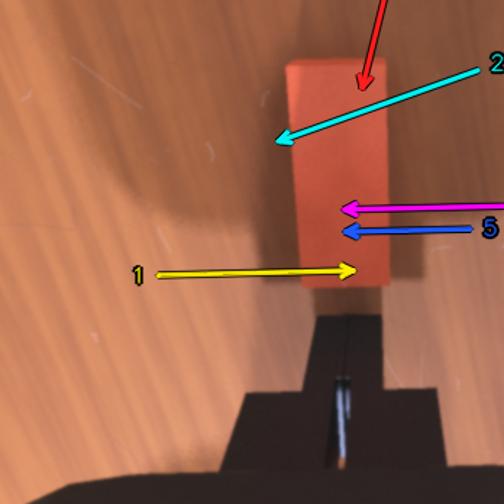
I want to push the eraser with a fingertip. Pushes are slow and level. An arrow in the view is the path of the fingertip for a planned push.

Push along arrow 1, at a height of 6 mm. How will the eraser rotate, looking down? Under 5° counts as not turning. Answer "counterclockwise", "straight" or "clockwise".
counterclockwise
